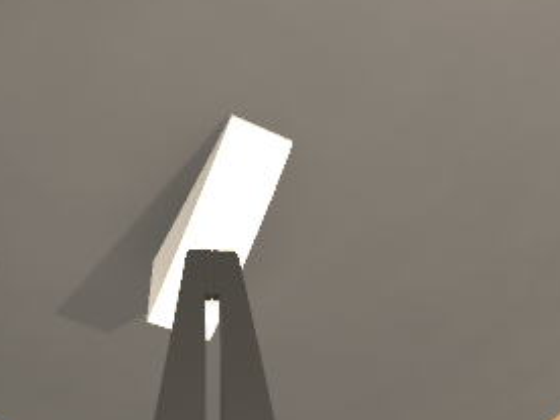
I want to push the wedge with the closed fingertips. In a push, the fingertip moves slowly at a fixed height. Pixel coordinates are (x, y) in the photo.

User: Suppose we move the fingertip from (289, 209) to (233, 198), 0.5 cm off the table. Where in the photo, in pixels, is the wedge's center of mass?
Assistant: (207, 244)

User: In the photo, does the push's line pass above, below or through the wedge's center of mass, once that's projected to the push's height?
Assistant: Above it

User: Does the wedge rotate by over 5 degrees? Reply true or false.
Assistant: true
